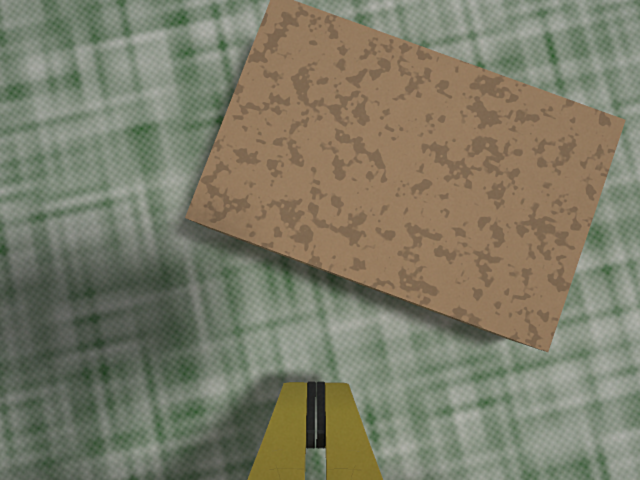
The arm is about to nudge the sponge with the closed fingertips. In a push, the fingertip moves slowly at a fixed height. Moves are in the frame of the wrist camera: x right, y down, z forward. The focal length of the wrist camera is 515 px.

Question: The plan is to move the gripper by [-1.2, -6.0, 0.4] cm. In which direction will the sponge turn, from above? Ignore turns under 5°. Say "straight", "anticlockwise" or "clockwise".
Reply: clockwise
